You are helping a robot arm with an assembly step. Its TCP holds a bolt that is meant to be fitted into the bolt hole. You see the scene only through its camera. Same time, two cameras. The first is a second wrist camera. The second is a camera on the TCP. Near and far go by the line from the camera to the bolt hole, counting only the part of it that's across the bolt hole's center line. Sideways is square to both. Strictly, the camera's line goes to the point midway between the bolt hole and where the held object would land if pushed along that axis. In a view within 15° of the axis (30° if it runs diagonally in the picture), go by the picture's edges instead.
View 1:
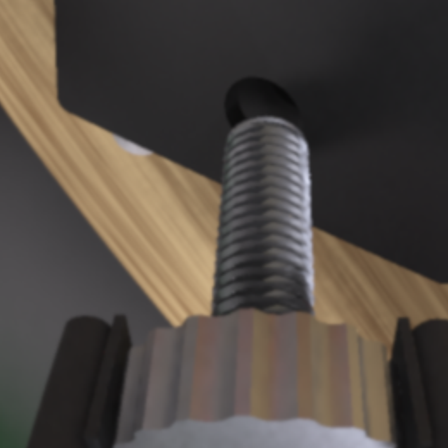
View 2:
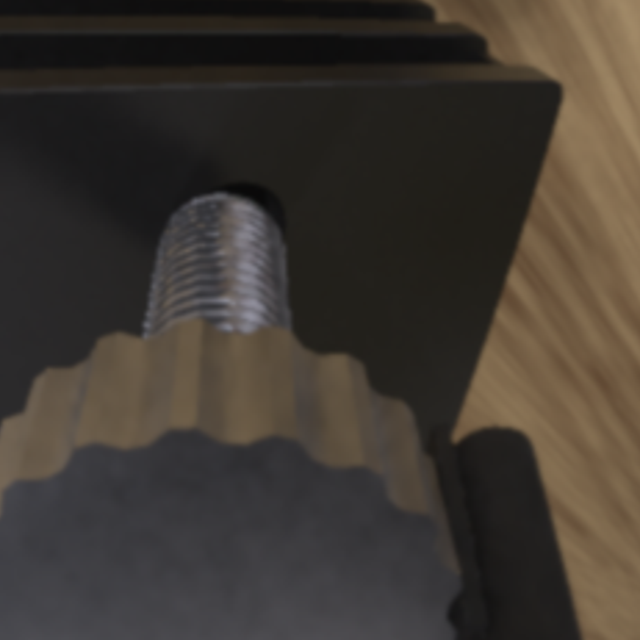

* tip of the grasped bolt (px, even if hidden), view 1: [266, 145]
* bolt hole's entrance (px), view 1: [262, 116]
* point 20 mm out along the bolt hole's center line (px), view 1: [222, 158]
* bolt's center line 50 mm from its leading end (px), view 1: [262, 323]
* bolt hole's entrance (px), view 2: [228, 239]
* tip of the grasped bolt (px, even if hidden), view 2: [221, 248]
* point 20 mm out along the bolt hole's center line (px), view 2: [283, 305]
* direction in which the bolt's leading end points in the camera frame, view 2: [0.02, -0.37, 0.93]
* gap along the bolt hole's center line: 7 mm
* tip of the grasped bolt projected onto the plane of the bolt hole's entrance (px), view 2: [204, 227]
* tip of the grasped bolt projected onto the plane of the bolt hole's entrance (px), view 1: [278, 132]

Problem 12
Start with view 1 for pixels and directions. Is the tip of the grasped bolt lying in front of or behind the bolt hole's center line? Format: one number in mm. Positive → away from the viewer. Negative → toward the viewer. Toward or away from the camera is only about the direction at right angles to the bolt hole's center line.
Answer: 0

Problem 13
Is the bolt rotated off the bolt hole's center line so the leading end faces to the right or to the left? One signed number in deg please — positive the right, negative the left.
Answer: -25.1

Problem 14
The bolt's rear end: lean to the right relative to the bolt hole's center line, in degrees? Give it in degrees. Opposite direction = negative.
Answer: 25.1
